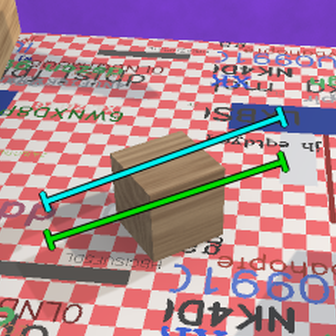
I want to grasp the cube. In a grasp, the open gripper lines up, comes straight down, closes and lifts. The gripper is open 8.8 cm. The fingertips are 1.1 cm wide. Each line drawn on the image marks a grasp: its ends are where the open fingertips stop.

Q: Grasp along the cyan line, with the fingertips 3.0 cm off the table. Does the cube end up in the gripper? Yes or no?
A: No
